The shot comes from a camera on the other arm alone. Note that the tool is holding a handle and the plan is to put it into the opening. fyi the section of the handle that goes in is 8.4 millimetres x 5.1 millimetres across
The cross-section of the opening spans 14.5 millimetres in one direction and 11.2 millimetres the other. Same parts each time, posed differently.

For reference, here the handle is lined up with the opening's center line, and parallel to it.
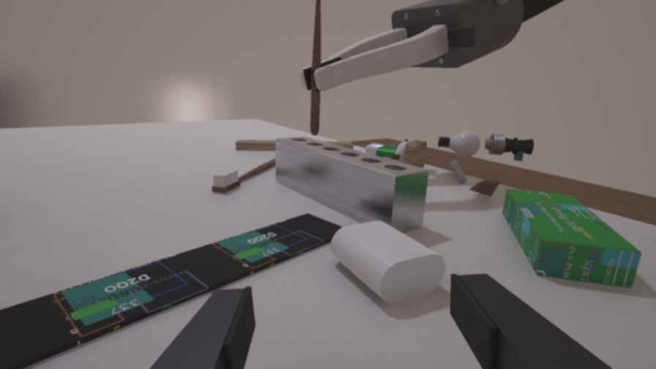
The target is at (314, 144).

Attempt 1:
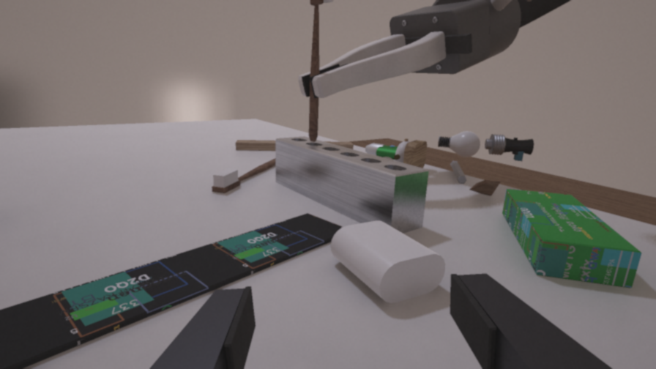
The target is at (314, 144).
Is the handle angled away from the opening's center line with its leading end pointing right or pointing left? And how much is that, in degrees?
0°
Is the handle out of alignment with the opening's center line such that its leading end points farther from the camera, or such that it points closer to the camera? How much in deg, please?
0°

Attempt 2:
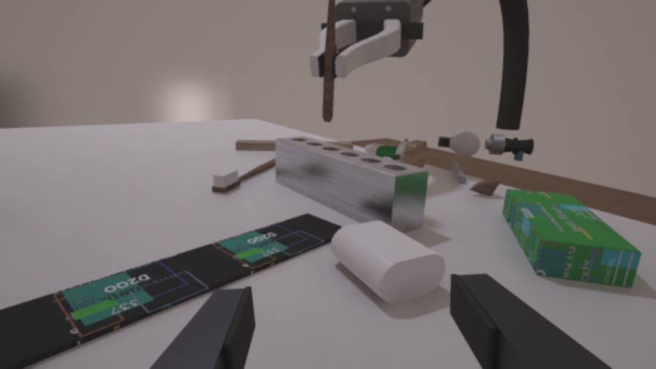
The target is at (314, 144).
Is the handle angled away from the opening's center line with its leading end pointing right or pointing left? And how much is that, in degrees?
0°
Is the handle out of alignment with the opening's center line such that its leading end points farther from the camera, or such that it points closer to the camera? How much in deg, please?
0°

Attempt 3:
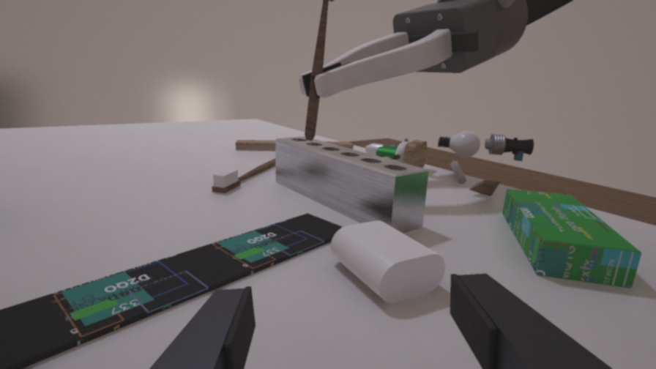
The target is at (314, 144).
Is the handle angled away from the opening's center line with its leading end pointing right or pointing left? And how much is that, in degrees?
Left, 5°
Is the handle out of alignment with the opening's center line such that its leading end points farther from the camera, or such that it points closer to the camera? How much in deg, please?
Farther, 8°

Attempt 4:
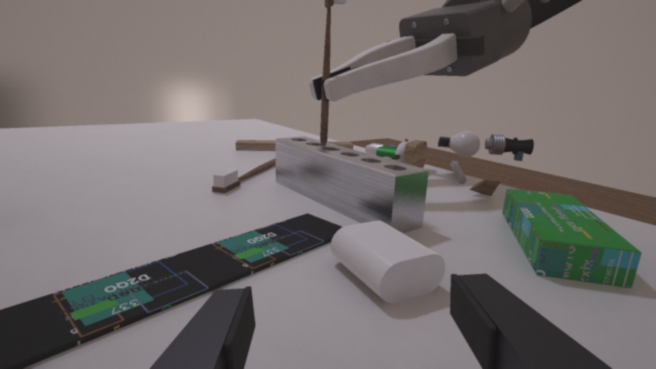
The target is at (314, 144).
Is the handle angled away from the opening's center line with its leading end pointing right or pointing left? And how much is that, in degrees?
0°
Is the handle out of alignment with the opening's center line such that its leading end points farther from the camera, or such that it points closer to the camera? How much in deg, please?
0°
